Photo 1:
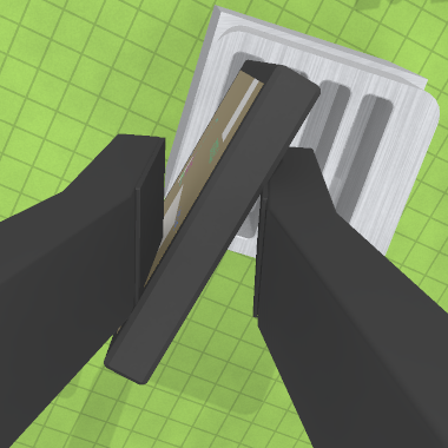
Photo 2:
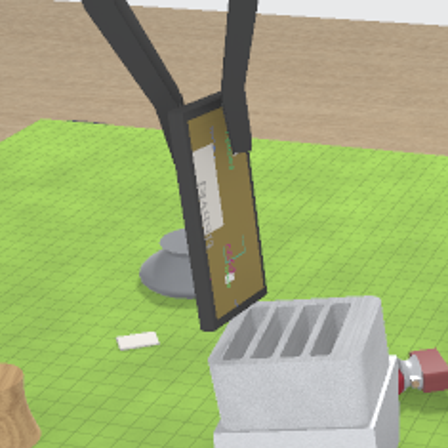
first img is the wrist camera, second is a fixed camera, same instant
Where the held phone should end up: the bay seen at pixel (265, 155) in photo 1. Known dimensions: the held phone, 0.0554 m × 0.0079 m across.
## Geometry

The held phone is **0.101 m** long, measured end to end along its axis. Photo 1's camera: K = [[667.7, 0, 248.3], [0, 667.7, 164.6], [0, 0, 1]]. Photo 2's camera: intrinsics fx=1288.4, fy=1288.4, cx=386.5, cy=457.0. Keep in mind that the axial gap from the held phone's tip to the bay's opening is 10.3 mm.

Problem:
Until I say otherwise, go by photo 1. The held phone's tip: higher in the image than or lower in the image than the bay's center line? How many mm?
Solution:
Higher, 6.1 mm
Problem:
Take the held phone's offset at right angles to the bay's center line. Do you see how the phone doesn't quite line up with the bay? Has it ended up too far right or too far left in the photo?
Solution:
It's ended up too far left.
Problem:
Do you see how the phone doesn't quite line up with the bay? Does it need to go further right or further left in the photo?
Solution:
It needs to go further right.
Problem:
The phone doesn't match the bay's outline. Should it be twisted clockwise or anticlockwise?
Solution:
anticlockwise
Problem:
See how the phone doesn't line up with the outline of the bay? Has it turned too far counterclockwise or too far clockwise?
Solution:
clockwise
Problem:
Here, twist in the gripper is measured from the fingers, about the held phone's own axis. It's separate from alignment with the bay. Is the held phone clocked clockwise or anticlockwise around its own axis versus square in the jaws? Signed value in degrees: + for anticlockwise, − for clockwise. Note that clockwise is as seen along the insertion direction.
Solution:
-26
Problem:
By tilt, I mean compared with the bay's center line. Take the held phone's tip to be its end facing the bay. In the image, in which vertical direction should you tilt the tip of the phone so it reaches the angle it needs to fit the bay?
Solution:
Up
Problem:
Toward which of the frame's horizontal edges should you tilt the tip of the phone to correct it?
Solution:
Toward the top edge
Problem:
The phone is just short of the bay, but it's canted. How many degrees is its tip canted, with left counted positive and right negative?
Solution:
+3°
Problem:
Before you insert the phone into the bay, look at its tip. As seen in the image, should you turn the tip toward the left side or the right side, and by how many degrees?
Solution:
The right side, 3 degrees
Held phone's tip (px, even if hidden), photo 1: (211, 144)
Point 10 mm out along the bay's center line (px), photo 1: (266, 163)
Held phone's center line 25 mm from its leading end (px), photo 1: (211, 157)
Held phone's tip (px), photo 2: (235, 312)
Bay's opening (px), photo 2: (274, 330)
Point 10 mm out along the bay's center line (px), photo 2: (270, 311)
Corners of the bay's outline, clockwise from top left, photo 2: (277, 305), (296, 304), (270, 357), (249, 358)
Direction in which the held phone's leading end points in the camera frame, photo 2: [0.08, 0.90, 0.42]
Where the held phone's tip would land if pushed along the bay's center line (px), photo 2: (239, 331)
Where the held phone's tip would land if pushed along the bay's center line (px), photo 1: (213, 137)
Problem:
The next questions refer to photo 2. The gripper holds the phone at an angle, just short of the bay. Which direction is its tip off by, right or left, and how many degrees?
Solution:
Left, 3 degrees
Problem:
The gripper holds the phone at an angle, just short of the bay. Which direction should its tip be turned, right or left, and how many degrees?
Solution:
Right, 3 degrees
